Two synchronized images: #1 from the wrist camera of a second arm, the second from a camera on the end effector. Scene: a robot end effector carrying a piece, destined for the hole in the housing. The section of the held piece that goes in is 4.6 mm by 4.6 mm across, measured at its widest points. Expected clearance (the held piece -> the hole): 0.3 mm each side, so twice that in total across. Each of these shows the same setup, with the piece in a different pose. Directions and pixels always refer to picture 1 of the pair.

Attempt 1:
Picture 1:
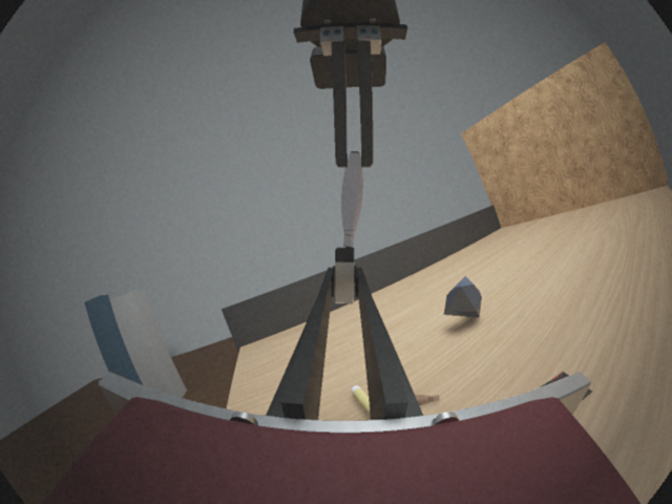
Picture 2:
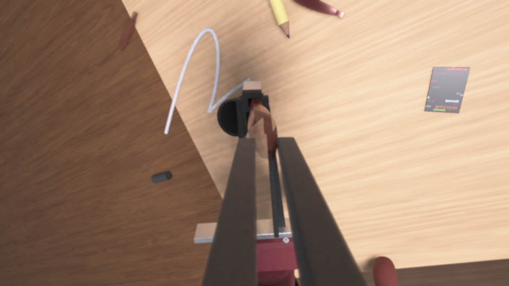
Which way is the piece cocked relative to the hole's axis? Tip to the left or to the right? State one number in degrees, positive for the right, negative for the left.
-4
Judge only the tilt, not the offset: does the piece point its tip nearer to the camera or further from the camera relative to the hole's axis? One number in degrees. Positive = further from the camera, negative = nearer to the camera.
5
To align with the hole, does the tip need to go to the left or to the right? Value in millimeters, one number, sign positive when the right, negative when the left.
-1.9
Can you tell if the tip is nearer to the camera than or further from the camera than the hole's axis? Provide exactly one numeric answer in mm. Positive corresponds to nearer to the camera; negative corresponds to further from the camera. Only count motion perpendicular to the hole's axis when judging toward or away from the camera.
0.2
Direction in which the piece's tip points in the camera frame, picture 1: [-0.07, 0.98, 0.17]

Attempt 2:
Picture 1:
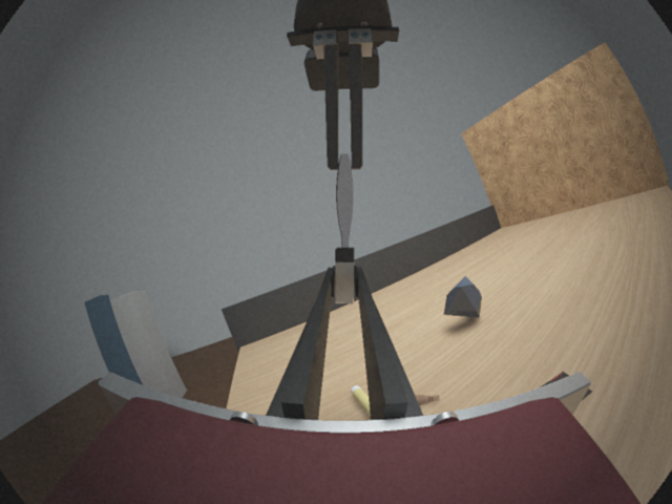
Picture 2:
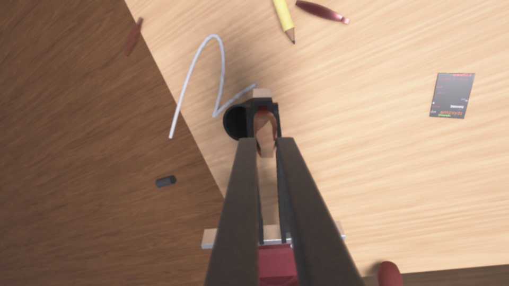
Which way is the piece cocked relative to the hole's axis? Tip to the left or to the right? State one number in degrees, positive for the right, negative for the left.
0
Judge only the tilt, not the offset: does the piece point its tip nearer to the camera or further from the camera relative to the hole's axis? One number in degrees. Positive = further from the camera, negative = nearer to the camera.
0
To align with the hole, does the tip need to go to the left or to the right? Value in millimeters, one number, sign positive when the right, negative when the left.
0.0
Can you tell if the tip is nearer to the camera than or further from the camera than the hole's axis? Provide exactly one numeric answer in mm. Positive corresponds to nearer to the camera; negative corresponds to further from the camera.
0.0
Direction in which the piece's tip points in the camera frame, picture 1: [0.00, 1.00, 0.08]

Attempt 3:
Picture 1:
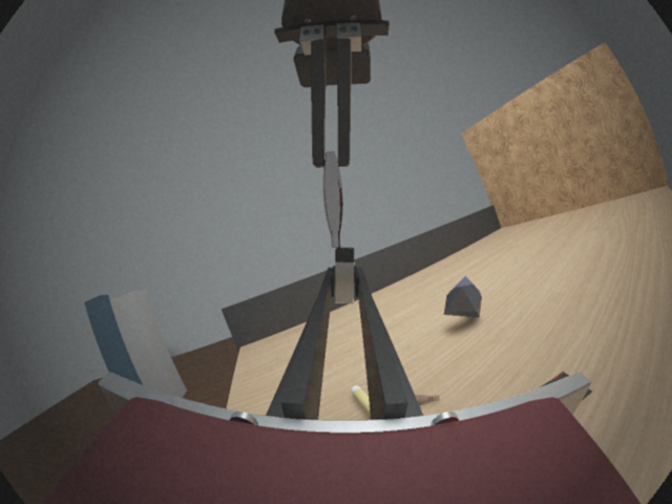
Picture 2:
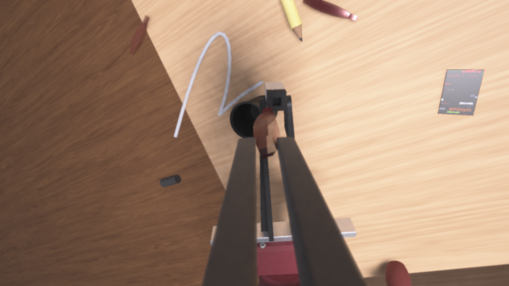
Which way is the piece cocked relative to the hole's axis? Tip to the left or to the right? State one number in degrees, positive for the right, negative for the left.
3
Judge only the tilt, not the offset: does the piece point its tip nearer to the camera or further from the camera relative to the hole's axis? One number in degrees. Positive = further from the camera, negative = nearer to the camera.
0
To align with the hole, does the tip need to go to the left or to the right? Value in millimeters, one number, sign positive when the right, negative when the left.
5.6
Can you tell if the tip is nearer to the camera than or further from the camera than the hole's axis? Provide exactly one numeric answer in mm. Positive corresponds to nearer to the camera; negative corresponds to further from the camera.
5.0
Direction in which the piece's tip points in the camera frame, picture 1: [0.06, 1.00, 0.07]
